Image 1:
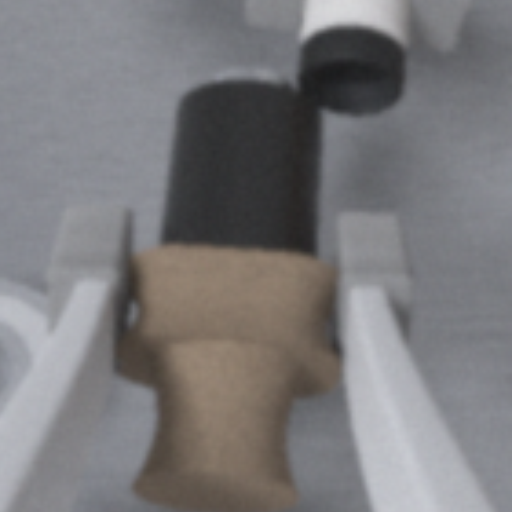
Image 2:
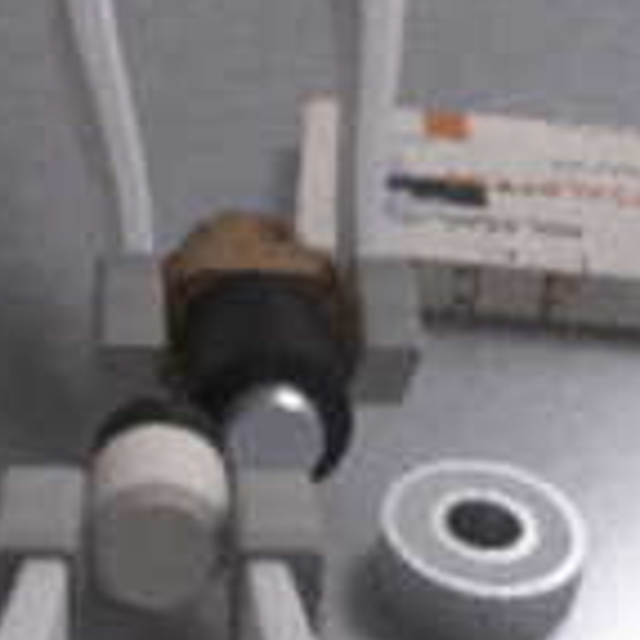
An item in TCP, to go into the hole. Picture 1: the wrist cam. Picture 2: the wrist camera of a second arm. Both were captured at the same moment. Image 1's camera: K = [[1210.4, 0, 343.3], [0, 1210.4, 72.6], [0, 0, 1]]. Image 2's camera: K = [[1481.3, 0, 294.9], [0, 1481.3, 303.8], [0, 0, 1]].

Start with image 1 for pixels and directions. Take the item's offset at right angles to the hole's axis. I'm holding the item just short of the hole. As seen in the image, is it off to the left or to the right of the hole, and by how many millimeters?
To the left, 15.6 mm
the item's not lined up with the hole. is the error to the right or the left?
to the left
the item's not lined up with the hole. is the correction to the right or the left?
to the right
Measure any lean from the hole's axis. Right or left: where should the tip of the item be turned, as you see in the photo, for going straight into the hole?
right
